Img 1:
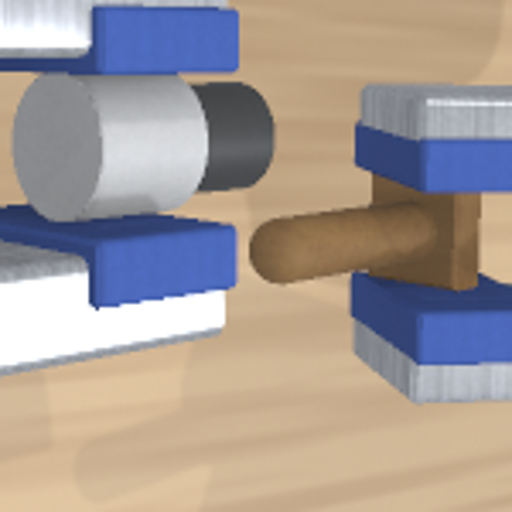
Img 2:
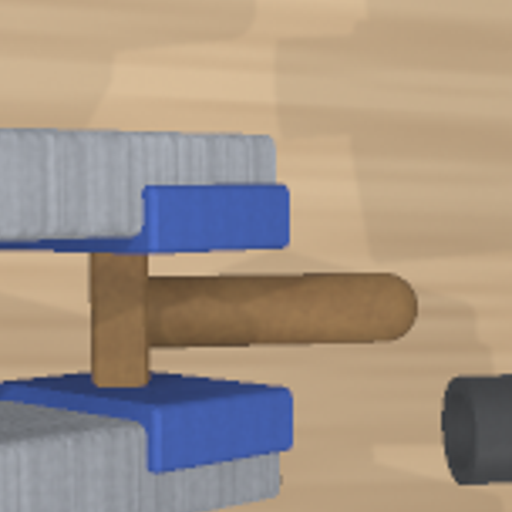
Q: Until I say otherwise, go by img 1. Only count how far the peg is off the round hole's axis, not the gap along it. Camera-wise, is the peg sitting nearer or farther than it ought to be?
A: farther
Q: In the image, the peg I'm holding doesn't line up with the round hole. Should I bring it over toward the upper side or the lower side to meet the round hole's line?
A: upper
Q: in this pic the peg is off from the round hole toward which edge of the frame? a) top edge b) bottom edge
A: b
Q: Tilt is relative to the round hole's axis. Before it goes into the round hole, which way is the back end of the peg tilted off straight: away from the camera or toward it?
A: The back end is tilted 4° away from the camera.
